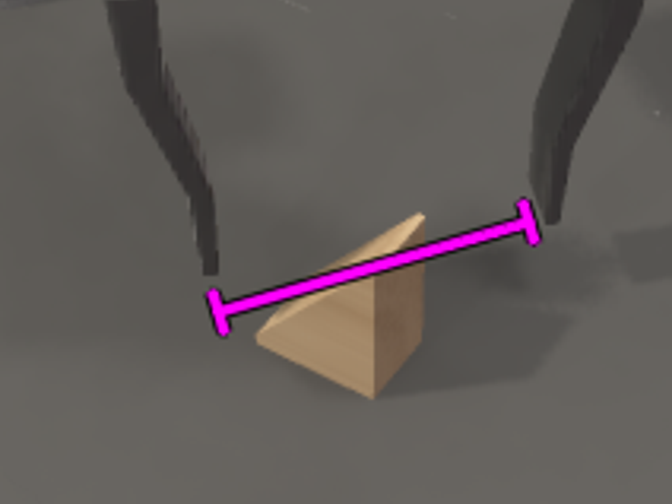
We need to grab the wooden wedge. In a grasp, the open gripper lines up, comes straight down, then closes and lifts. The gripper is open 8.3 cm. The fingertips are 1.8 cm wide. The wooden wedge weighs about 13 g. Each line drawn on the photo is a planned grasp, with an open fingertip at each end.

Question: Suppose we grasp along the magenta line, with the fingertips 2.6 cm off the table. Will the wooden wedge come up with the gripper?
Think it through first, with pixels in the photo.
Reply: Open fingertips: (218, 312) and (528, 222)
Way in: clear.
The fingers overlap it by 1.9 cm from their tips.
Width at the pads: 2.9 cm
Once gripped, the pads press on it about 15° from head-on.
Weight: about 13 g
Center of mass: (356, 307), 0.7 cm horizontally from the middle of where it's gripped
The pads can hold that.
Answer: Yes
